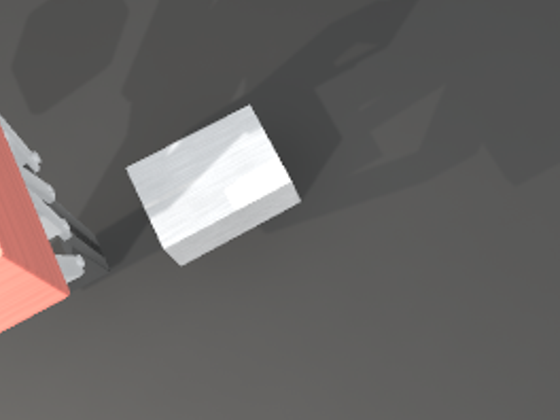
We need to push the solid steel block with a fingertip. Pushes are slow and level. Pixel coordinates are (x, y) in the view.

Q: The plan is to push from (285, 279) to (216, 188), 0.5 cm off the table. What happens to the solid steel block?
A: It slides along with almost no turn.
